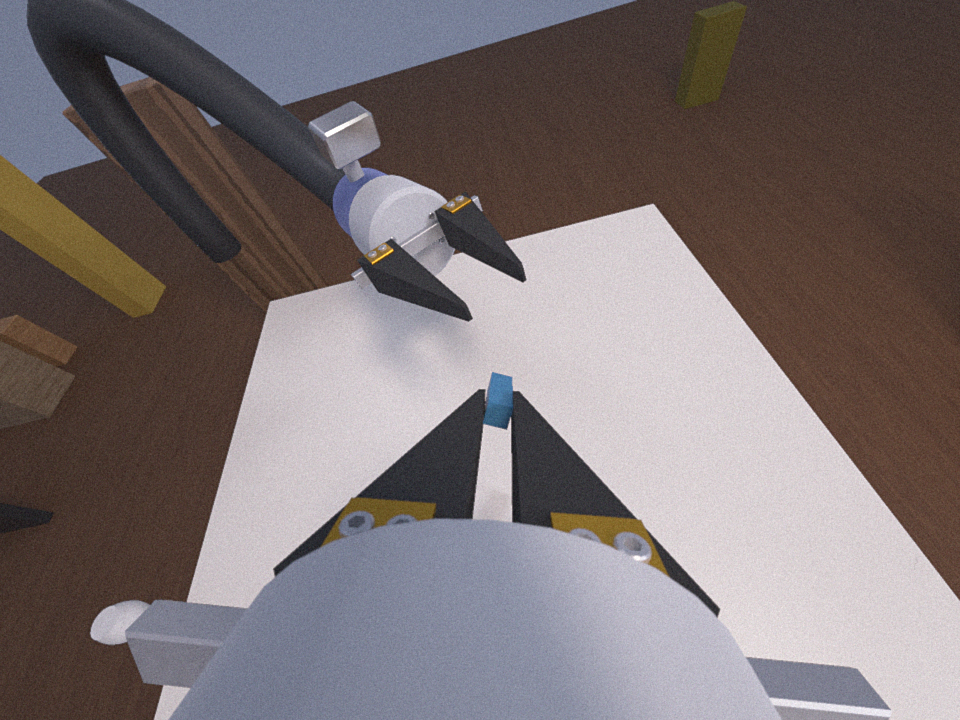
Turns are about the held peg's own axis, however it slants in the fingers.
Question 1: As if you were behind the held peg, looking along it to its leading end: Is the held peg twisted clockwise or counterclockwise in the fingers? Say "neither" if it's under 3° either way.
clockwise
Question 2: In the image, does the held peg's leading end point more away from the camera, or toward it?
away
